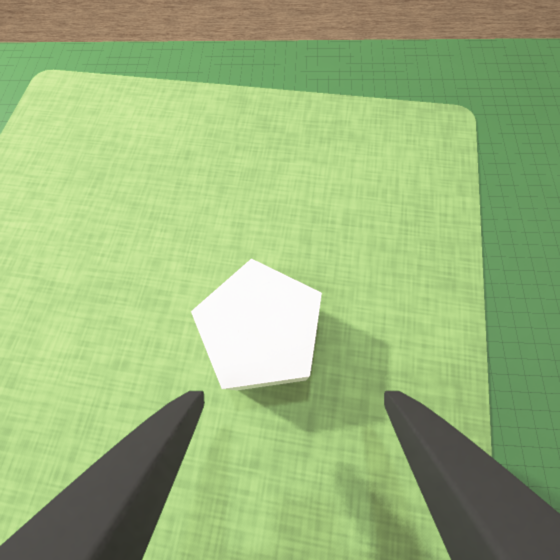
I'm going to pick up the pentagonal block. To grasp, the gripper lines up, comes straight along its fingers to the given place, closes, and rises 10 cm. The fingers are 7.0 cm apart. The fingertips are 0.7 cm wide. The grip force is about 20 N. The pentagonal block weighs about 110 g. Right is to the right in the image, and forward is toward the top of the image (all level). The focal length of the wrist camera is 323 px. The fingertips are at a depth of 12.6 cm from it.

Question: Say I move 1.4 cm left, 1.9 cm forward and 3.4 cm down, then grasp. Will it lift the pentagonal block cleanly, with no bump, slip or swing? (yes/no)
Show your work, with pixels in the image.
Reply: Open fingertips: (197, 357) and (334, 357)
Their height above the table: 2.9 cm
Way in: clear.
The fingers overlap it by 1.7 cm from their tips.
Width at the pads: 5.0 cm
Once gripped, the pads press on it about 20° from head-on.
Weight: about 110 g
Center of mass: (262, 331)
The pads can hold that.
Answer: yes

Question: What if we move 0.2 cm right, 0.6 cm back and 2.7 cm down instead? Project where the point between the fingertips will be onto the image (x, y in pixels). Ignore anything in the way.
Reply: (297, 410)

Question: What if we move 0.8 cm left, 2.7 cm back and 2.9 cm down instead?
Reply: (275, 461)

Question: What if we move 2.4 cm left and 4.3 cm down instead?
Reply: (247, 397)

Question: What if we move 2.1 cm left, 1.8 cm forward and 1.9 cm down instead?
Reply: (248, 357)

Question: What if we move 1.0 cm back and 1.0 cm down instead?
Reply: (293, 423)

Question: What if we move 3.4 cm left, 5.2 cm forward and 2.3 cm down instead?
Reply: (225, 290)

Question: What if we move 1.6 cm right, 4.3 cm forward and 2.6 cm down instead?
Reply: (322, 308)

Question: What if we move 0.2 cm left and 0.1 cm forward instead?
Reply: (287, 396)
